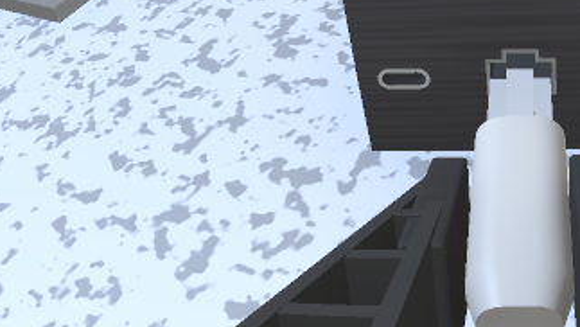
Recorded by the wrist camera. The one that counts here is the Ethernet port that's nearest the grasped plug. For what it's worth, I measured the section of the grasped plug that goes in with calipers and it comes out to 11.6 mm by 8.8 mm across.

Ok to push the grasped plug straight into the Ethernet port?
Yes. It's lined up and straight, so push it straight in.
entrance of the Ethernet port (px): (521, 76)
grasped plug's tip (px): (520, 91)
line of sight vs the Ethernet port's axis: 36 deg
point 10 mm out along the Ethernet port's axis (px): (520, 108)
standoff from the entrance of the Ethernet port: 5 mm
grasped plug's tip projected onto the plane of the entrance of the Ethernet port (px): (521, 76)
